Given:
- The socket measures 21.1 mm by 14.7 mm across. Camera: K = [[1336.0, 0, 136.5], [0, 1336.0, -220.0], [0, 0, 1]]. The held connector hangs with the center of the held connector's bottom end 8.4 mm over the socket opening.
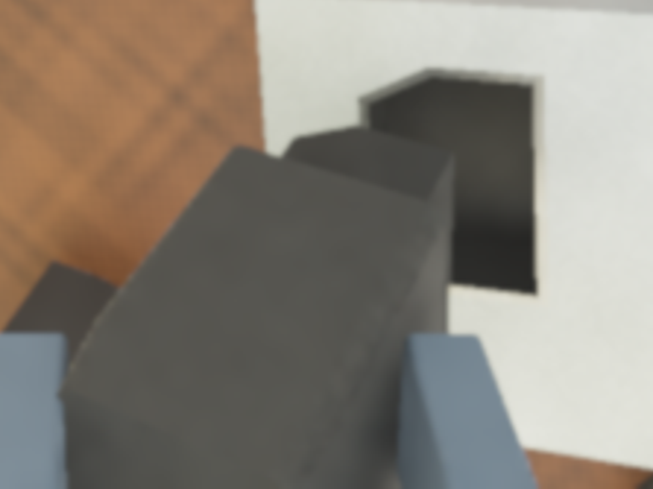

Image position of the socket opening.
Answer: (451, 183)
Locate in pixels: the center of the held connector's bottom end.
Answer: (372, 224)
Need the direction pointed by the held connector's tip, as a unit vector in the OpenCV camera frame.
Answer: [0.51, -0.36, 0.78]
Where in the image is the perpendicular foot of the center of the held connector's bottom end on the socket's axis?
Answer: (439, 233)
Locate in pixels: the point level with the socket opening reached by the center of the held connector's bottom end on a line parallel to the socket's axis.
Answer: (388, 176)
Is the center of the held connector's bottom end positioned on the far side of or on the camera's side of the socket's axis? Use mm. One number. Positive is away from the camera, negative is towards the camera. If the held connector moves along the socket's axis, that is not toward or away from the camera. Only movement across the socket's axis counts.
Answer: 1.5
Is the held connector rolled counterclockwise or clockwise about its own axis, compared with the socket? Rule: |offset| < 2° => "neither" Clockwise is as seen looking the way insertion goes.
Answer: clockwise
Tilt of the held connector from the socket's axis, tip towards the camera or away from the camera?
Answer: towards
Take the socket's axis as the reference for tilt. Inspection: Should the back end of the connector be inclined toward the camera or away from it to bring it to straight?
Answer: The back end should be inclined 11° toward the camera.
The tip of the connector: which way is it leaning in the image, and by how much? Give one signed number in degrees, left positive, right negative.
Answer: -9°
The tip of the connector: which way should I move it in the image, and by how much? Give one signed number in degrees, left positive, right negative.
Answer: 9°
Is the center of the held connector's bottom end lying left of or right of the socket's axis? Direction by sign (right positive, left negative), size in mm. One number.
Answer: -5.5
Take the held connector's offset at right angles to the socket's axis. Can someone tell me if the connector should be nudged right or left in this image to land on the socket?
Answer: It should be nudged right.
